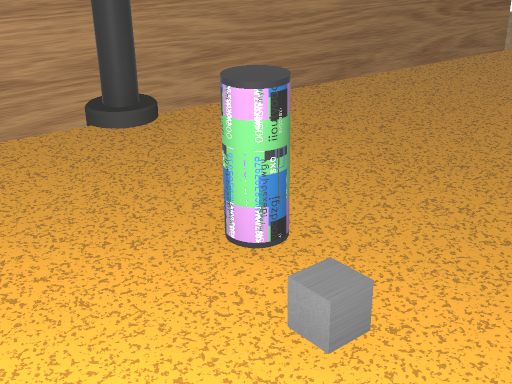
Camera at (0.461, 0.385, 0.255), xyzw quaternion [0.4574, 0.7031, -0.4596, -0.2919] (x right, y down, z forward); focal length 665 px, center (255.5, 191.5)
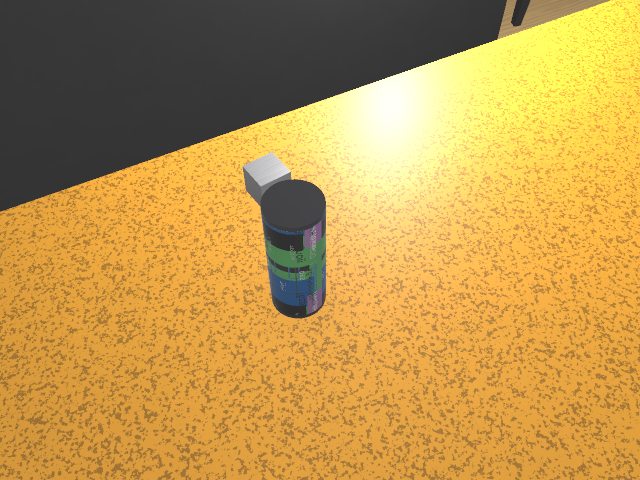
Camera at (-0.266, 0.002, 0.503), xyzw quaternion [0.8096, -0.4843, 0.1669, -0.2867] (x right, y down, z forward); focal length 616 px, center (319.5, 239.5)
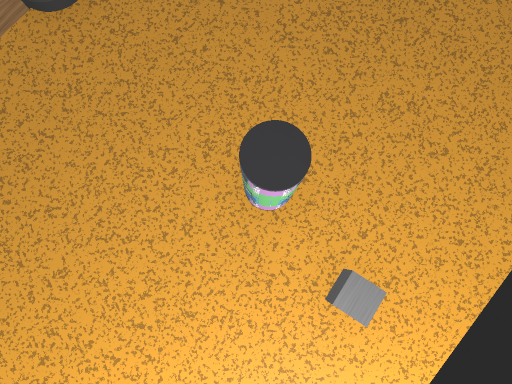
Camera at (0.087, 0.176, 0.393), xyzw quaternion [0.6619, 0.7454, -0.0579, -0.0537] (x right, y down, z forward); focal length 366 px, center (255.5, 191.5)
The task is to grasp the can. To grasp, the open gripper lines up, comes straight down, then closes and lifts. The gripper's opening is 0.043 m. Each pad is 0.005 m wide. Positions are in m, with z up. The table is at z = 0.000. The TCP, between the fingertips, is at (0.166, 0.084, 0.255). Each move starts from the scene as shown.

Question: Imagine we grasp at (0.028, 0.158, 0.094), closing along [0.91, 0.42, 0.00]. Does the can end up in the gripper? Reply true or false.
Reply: false

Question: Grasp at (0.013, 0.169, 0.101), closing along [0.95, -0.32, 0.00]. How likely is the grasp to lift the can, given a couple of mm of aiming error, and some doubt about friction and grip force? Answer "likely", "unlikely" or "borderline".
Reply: unlikely
